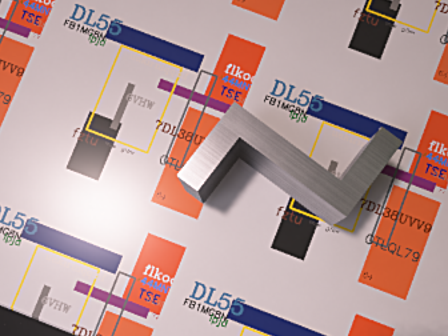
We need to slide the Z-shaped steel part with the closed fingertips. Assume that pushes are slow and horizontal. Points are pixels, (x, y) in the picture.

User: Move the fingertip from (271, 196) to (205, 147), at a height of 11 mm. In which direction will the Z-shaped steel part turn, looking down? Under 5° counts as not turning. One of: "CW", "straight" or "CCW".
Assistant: CW
